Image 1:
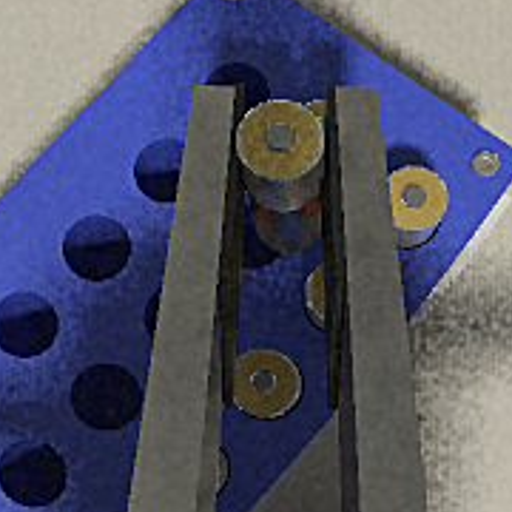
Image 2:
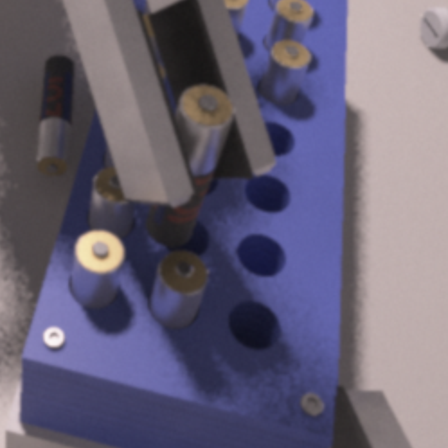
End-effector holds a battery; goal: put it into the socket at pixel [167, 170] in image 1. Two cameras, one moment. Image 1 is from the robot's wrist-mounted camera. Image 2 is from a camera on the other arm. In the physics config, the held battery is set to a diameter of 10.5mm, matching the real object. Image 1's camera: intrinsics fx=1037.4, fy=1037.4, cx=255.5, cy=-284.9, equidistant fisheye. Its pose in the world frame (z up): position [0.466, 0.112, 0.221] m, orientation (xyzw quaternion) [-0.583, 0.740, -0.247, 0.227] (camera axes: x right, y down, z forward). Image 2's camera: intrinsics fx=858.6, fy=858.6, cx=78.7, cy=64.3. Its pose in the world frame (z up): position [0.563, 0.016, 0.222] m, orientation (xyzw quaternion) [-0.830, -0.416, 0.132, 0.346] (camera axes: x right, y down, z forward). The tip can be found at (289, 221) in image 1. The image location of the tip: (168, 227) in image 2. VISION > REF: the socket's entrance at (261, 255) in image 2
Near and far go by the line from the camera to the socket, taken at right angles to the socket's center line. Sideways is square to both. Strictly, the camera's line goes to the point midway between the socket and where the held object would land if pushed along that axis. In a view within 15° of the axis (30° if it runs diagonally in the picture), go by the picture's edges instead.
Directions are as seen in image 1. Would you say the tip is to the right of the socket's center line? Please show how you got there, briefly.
Tip at (289, 221), socket at (167, 170)
Gap along the axis ≈ 8.9 mm
Pushed straight in, it lands at (290, 231)
Its miss has a component of 123.6 px to the right
Scale that way ≈ 6.03 px/mm
Offset = 123.6 / 6.03 = 20.5 mm
Answer: Yes
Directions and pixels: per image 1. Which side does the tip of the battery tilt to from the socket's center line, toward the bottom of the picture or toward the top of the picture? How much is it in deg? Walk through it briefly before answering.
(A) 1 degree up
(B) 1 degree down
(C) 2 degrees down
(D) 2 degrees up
Tip at (289, 221)
30 mm back along its center line: (283, 170)
If it were straight, that would be at (285, 178)
The difference has a component of 7.1 px toward the top of the picture
At about 7.26 px/mm, that's 7.1 / 7.26 = 1.0 mm
Its tail end leans asin(1.0 / 30) = 2° that way, so its tip points toward the bottom of the picture
Answer: C
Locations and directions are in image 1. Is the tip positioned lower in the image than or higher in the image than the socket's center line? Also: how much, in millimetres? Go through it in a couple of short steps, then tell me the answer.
Tip at (289, 221), socket at (167, 170)
Gap along the axis ≈ 8.9 mm
Pushed straight in, it lands at (290, 231)
Its miss has a component of 61.6 px toward the bottom of the picture
Scale that way ≈ 5.69 px/mm
Offset = 61.6 / 5.69 = 10.8 mm
Answer: 10.8 mm lower
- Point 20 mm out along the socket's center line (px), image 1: (151, 138)
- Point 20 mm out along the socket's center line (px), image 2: (281, 206)
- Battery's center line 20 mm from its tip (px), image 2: (184, 177)
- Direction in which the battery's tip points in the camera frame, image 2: [-0.09, 0.67, 0.74]
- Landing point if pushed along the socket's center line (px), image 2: (163, 248)
